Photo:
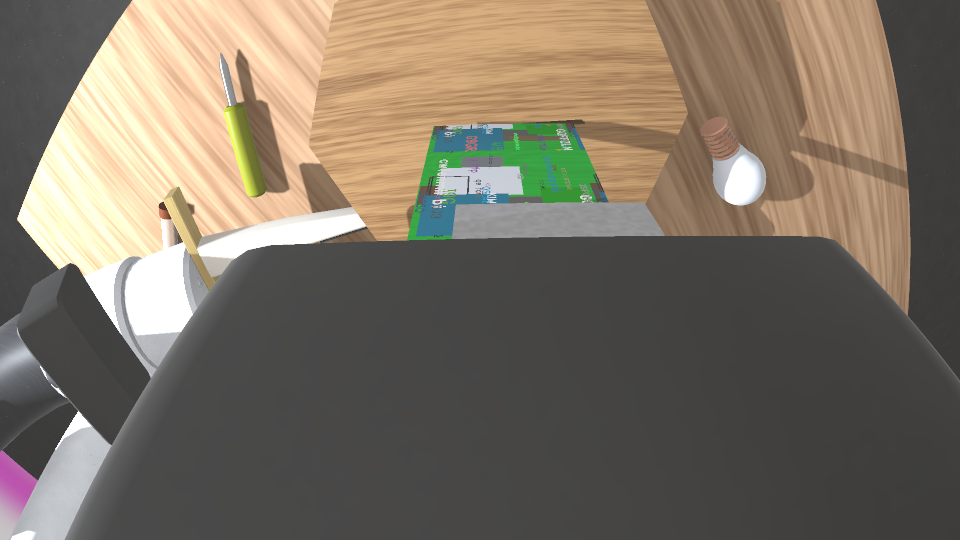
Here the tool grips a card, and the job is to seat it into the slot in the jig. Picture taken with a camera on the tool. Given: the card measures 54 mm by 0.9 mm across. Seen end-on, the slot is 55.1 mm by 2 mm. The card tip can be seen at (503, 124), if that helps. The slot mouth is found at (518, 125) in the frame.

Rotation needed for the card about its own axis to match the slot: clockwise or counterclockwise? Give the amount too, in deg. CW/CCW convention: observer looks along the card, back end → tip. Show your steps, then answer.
Across its tip, its midline runs from (437, 126) to (569, 124)
Matched to the slot, that would run from (437, 131) to (569, 120)
So it's rolled about 4° clockwise
Final answer: 4° counterclockwise
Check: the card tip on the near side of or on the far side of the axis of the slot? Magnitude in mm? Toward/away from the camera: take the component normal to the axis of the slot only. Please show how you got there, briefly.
Tip at (503, 124), slot at (518, 125)
Gap along the axis ≈ 8.8 mm
Pushed straight in, it lands at (503, 118)
Its miss has a component of 9.6 px to the near side
Scale that way ≈ 2.35 px/mm
Offset = 9.6 / 2.35 = 4.1 mm
Final answer: 4.1 mm to the near side
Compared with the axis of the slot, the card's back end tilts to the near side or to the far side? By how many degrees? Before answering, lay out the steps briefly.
Tip at (503, 124)
50 mm back along its center line: (510, 186)
If it were straight, that would be at (510, 173)
The difference has a component of 13.4 px to the far side
At about 3.15 px/mm, that's 13.4 / 3.15 = 4.3 mm
Its back end leans asin(4.3 / 50) = 5° that way, so its tip points to the near side
Final answer: 5° to the far side
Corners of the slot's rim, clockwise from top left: (450, 129), (584, 119), (584, 123), (451, 134)
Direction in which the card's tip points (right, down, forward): [0.00, -0.63, 0.78]
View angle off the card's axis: 21°
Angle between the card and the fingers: 5°
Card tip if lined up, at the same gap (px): (519, 132)
